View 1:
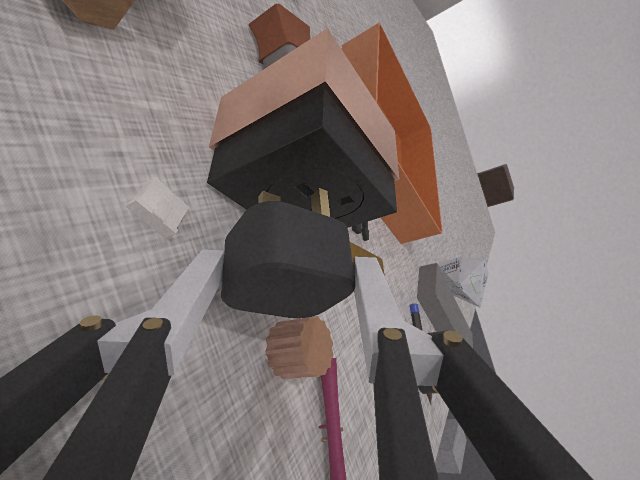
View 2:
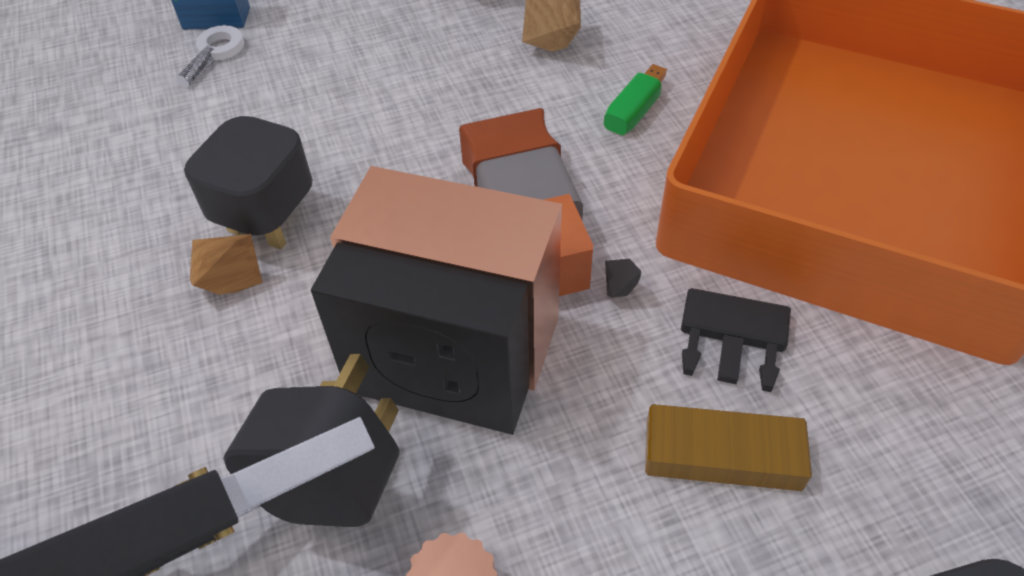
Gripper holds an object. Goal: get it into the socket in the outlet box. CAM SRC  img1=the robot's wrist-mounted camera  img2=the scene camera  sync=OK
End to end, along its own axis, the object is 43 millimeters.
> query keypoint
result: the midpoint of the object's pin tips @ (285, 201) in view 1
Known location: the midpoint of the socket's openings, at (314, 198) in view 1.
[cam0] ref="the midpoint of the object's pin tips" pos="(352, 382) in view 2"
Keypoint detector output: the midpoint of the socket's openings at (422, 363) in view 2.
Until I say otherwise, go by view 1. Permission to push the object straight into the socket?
Not yet. Swing the object's back end 6° to the left and 4° further from the camera, pivoting on its tip. Twist it 22° clockwise, as seen from its back end. Move the object 12.8 mm to the right and 15.4 mm further from the camera. Then push it straight in.
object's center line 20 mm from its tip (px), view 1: (287, 241)
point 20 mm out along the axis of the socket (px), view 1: (313, 235)
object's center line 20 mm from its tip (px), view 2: (327, 430)
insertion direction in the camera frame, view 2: [0.29, -0.76, 0.58]
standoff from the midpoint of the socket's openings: 13.4 mm
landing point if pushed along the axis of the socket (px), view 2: (368, 350)
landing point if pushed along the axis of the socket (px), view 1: (288, 175)
